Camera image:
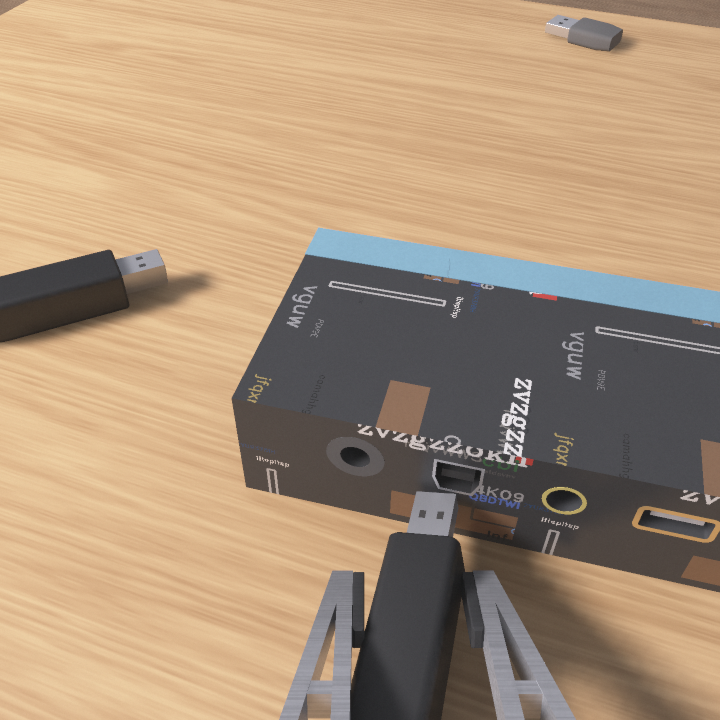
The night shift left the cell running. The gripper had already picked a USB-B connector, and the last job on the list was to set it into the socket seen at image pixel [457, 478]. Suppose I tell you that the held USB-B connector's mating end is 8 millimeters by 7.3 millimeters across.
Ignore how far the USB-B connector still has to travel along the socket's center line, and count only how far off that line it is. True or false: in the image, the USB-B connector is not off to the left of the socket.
False

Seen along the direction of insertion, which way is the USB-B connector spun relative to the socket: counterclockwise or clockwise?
It's spun counterclockwise.

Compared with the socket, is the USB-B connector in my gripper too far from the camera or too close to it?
It's too far from the camera.

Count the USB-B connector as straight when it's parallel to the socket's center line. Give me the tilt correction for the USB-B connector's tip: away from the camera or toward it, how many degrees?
Toward the camera, 2°

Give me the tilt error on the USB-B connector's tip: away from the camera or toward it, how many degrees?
Away from the camera, 2°
